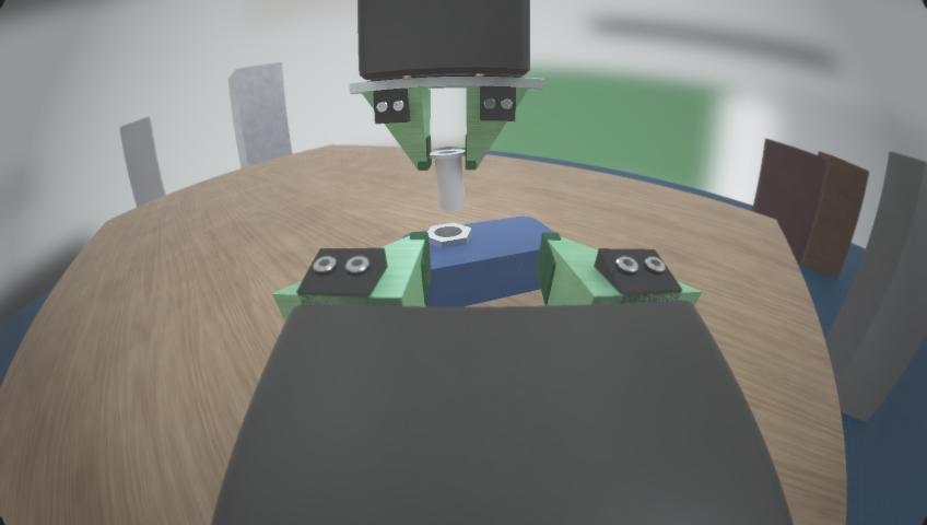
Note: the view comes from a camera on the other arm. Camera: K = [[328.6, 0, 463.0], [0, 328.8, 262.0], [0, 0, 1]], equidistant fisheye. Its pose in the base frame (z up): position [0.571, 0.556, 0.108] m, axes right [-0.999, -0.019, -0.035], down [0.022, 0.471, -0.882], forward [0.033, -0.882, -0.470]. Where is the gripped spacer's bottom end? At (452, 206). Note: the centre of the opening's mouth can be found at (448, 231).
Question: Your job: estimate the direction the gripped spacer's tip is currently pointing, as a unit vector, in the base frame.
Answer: [-0.04, 0.01, -1.00]
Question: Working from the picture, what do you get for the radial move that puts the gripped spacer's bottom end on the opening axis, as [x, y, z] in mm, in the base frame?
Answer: [3.3, -0.4, 0.0]
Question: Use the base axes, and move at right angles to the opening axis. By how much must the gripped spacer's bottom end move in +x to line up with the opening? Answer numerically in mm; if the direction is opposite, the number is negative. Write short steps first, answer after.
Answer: Move right ≈ -3.3 mm, along [-1.00, -0.08, 0.00]
Move away from the camera ≈ 0.6 mm, along [0.08, -1.00, 0.00]
x: -3.3 × -1.0 + 0.6 × 0.08 = 3.3 mm
So: 3.3
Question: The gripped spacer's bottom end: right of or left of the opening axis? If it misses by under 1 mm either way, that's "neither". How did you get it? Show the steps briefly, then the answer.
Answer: Tip at (452, 206), opening at (448, 231)
Gap along the axis ≈ 16.1 mm
Pushed straight in, it lands at (453, 231)
Its miss has a component of 5.4 px right
Scale that way ≈ 1.66 px/mm
Offset = 5.4 / 1.66 = 3.3 mm
So: right
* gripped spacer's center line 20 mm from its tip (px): (449, 173)
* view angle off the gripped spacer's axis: 72°
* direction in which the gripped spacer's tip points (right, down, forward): [0.07, 0.88, 0.46]
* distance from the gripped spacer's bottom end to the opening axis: 3.3 mm
